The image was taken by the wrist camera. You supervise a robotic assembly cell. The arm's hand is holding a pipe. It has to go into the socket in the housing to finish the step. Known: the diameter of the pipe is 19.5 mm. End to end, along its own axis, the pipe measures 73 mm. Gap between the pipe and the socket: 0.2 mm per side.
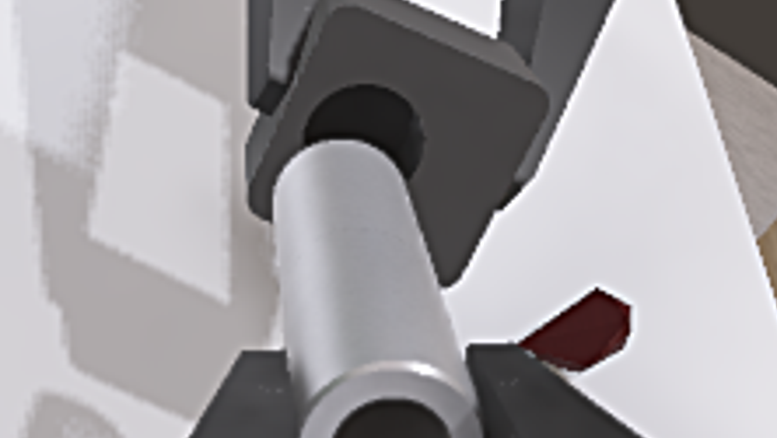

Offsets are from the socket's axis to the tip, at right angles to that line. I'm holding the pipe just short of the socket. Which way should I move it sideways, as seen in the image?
Right.

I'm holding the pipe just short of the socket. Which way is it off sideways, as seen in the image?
Left.
